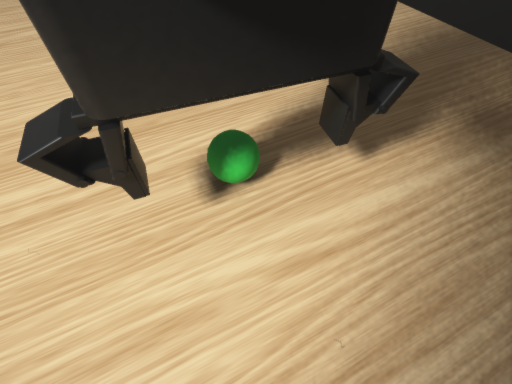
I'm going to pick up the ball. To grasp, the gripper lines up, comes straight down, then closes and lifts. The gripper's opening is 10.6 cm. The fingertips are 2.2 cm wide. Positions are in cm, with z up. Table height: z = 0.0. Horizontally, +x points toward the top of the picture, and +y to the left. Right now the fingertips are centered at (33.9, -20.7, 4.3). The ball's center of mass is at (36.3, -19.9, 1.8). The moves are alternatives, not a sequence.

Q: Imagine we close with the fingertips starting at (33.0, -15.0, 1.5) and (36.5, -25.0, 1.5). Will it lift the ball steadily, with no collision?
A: Yes.

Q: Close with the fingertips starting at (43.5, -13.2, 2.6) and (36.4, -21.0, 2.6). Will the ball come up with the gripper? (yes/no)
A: no

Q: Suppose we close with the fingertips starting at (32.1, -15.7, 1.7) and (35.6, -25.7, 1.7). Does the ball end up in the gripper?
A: No

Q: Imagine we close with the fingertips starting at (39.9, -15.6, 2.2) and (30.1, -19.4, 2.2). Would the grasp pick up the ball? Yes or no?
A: No

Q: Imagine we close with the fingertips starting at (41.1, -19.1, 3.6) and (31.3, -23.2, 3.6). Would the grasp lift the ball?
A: No.

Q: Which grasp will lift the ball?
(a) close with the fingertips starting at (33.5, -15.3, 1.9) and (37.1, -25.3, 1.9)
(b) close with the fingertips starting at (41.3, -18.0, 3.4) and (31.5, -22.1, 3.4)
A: (a)

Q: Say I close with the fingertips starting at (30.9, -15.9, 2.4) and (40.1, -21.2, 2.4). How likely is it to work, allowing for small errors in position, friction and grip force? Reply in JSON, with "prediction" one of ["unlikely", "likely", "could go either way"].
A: {"prediction": "could go either way"}
